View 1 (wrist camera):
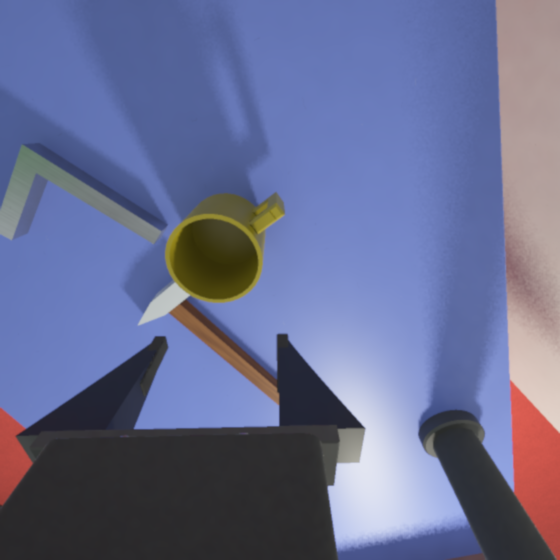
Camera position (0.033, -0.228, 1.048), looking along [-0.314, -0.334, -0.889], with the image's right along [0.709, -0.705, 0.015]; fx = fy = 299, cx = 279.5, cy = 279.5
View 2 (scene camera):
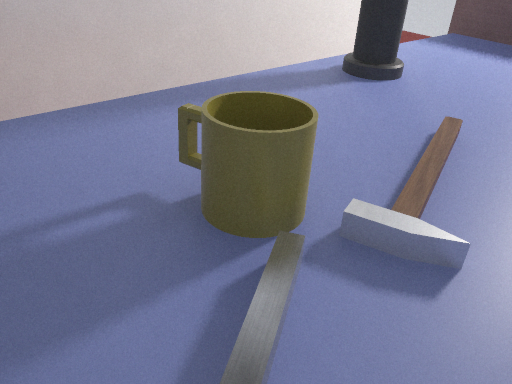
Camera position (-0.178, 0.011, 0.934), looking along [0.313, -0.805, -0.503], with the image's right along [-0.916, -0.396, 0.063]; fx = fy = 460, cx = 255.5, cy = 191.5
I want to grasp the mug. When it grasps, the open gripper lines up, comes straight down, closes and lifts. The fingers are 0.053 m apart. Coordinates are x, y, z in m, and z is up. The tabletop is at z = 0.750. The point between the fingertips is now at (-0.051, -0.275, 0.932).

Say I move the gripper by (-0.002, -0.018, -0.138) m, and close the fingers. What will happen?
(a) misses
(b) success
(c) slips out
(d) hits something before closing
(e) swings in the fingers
b
